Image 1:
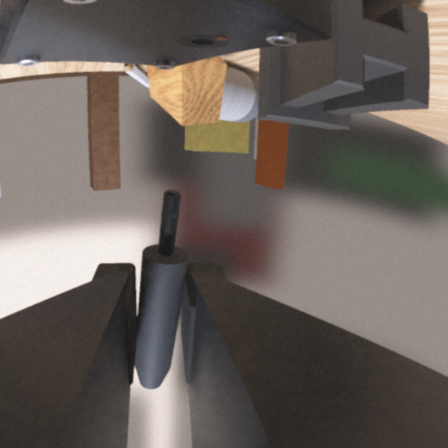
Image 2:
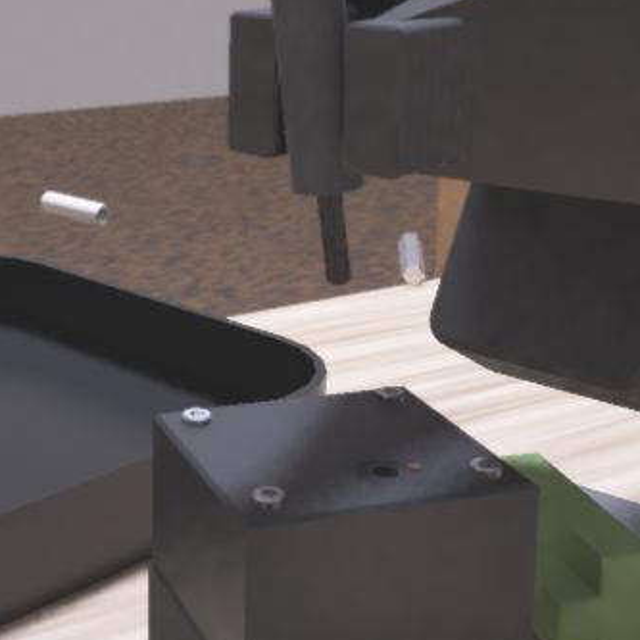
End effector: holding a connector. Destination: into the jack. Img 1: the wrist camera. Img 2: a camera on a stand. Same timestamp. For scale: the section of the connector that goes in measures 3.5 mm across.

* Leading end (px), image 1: (172, 191)
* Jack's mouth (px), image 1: (203, 41)
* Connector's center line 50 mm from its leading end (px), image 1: (151, 371)
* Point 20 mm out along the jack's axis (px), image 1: (201, 149)
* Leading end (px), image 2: (339, 282)
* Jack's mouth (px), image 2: (385, 472)
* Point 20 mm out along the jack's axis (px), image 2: (389, 340)
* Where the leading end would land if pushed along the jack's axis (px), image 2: (333, 476)
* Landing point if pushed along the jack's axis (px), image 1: (174, 48)
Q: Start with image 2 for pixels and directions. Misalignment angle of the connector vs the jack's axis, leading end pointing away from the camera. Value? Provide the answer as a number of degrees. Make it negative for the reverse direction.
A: +2
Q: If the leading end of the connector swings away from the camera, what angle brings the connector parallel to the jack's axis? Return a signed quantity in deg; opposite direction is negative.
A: -2
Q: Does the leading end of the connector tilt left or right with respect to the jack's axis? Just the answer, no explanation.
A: Right
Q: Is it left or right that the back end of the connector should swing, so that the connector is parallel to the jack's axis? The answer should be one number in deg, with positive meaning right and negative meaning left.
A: +7
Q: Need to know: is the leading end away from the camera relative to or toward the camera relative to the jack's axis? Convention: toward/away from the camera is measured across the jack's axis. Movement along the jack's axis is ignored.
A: Toward
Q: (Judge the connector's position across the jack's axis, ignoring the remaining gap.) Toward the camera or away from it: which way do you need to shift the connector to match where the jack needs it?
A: Away
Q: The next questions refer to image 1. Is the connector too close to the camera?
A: No.
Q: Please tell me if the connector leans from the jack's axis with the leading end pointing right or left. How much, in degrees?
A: Right, 6°
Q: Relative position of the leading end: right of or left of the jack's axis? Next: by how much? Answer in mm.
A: Left, 5.2 mm
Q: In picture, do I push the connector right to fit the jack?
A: Yes
